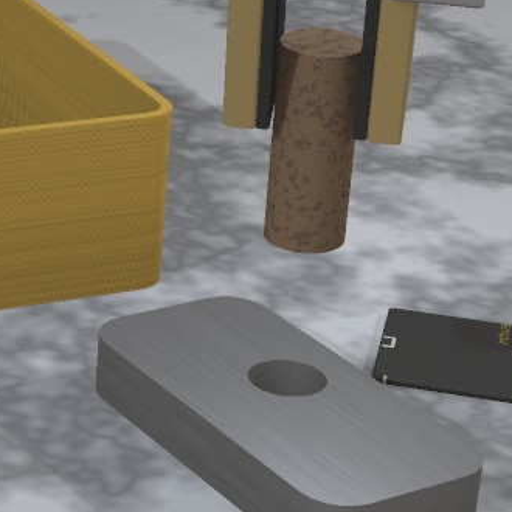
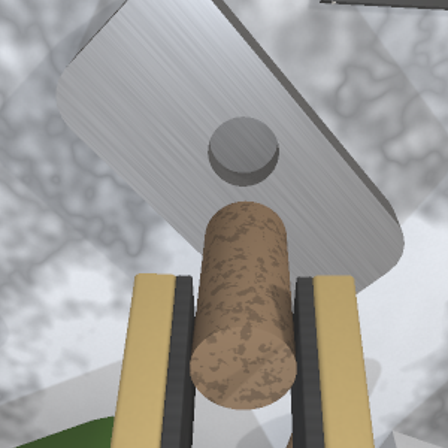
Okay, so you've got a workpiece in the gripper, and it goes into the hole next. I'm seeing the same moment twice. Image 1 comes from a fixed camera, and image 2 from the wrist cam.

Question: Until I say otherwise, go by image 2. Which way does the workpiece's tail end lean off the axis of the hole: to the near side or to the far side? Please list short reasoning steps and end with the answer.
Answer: If it were straight, the workpiece would be seen about 27° from end-on
It's seen about 29° from end-on
Its tail end leans 29 - 27 = 2° to the far side, so its tip points to the near side
So: far side
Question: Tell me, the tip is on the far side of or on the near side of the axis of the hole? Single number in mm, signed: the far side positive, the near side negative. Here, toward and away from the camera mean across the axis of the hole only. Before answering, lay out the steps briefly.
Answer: Image 2: tip at (245, 239), hole at (243, 152)
Image 1: tip at (304, 236), hole at (287, 378)
Let g be the gap along the axis, d the offset away from image 2's camera, and s the offset to the right in image 2
s ≈ 0.7 mm
In image 2 it looks 15.3 mm out along the axis: 0.34 g + 0.94 d - 0.01 s = 15.3
In image 1 it looks 26.6 mm out along the axis: 0.89 g - 0.45 d - 0.03 s = 26.6
Solving: g = 32.2 mm, d = 4.6 mm
So: 4.6
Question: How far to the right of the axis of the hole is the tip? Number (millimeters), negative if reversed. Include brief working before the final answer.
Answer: Tip at (245, 239), hole at (243, 152)
Gap along the axis ≈ 32.1 mm
Pushed straight in, it lands at (246, 172)
Its miss has a component of 3.2 px right
Scale that way ≈ 4.56 px/mm
Offset = 3.2 / 4.56 = 0.7 mm
So: 0.7
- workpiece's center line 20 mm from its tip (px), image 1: (313, 137)
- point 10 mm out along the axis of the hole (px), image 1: (292, 331)
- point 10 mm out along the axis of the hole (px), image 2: (243, 170)
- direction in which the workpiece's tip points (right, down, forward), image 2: [0.02, -0.62, 0.79]
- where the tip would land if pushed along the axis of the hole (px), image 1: (288, 388)
